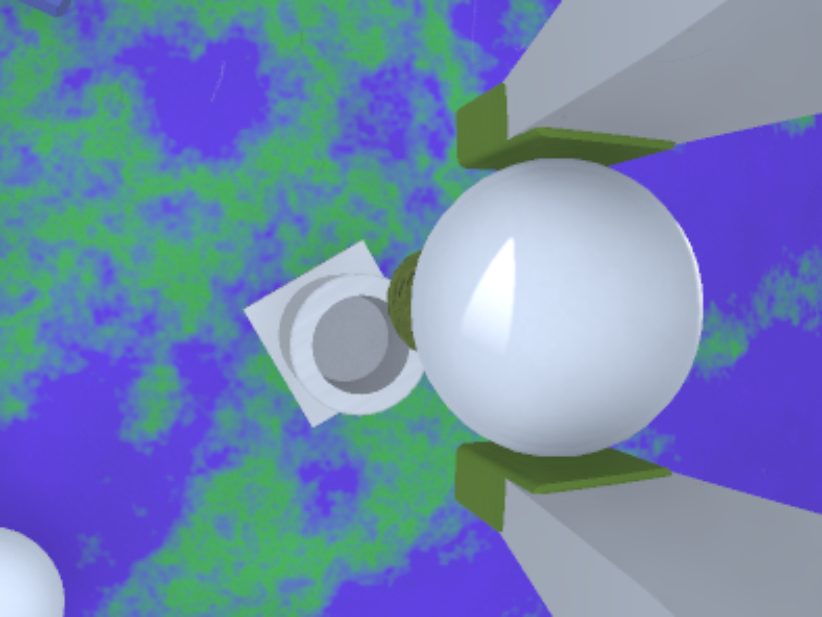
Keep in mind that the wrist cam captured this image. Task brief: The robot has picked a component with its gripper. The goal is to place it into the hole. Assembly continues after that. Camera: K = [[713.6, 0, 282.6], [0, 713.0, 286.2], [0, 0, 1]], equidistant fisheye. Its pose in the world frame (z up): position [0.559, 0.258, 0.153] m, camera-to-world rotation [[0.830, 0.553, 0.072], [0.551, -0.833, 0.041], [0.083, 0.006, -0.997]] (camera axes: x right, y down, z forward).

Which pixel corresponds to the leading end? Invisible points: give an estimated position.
(437, 301)
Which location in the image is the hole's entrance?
(361, 345)
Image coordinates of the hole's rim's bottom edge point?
(361, 394)
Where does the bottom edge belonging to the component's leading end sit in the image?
(437, 351)
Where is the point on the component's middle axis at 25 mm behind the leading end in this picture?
(510, 305)
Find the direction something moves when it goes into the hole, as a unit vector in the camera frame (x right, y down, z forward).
[-0.08, -0.01, 1.00]
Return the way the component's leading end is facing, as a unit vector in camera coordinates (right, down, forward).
[-0.14, 0.00, 0.99]
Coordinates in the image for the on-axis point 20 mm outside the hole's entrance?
(387, 356)
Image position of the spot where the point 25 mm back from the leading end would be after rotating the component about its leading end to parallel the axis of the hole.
(498, 306)
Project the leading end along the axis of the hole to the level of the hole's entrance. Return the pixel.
(405, 298)
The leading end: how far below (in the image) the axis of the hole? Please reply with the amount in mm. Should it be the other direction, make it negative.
-8
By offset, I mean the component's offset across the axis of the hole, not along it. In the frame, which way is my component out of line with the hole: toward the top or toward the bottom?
top
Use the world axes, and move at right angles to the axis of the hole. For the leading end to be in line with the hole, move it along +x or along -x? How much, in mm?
2 mm -x
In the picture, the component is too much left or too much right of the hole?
Too much right
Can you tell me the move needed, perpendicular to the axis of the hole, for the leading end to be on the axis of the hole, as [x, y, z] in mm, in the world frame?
[-2.1, -11.3, 0.0]
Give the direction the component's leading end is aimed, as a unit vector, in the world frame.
[-0.05, -0.04, -1.00]
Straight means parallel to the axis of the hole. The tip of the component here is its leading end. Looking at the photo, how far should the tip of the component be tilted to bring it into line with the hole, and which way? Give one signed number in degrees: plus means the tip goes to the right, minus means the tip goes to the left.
3°
